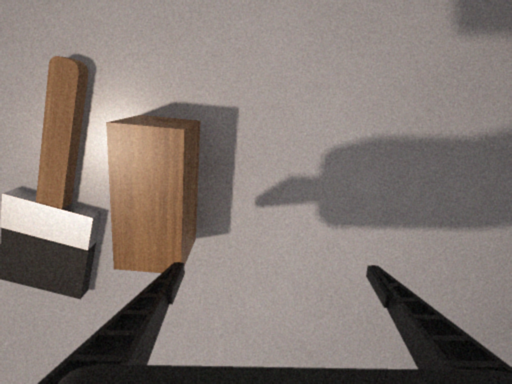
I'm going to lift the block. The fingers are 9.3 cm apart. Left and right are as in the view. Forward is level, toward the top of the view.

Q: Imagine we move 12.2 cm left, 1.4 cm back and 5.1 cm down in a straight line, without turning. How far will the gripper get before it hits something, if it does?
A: About 11.1 cm
